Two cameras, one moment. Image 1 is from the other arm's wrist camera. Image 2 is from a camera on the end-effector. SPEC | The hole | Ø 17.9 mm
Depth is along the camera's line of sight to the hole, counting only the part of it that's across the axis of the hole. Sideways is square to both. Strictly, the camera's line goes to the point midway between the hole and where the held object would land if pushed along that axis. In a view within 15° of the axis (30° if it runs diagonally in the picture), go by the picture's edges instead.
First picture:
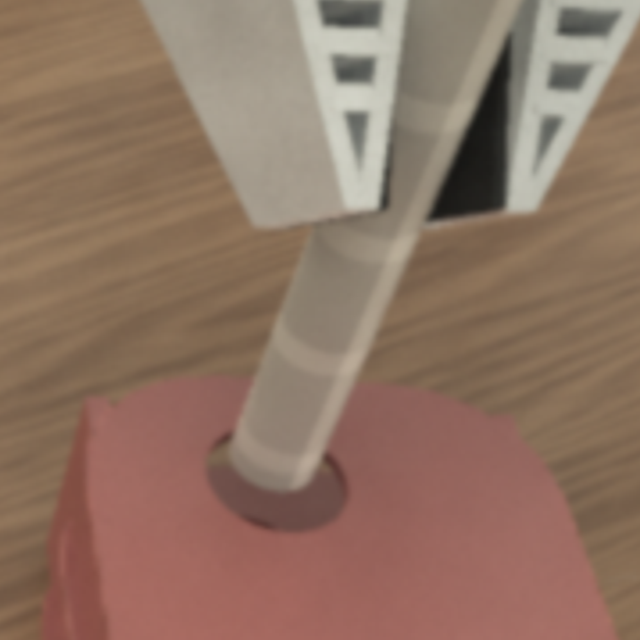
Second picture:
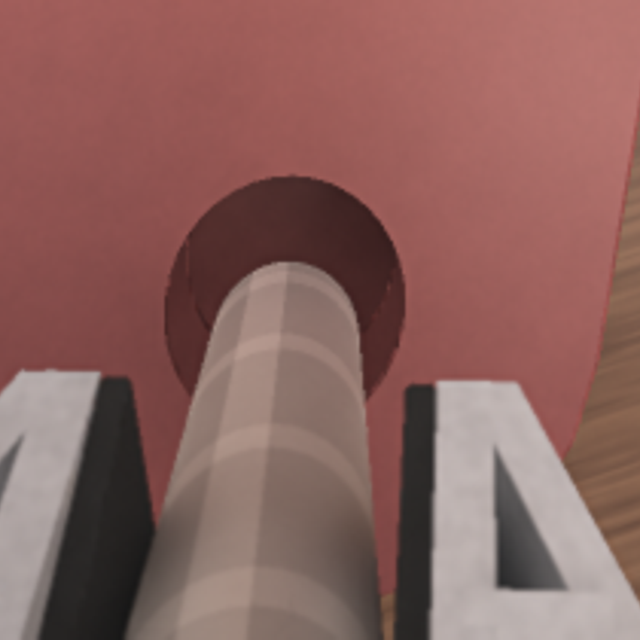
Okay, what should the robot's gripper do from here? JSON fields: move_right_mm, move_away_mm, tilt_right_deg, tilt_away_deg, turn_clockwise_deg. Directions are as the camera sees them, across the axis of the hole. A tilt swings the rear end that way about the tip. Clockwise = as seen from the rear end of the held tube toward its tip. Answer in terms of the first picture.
{"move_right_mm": 1.4, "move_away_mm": -1.6, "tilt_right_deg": 0, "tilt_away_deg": 0, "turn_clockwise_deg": 0}
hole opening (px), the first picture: (276, 478)
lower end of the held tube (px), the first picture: (272, 458)
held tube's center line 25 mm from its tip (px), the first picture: (336, 301)
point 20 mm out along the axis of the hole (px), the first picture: (327, 355)
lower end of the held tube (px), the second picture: (285, 342)
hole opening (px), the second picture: (285, 305)
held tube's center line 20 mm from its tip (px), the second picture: (275, 439)
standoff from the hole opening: 0.1 cm
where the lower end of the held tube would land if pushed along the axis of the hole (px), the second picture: (285, 337)
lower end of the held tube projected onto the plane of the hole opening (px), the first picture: (269, 465)
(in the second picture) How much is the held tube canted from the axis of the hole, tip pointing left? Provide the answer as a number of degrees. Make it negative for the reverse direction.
0
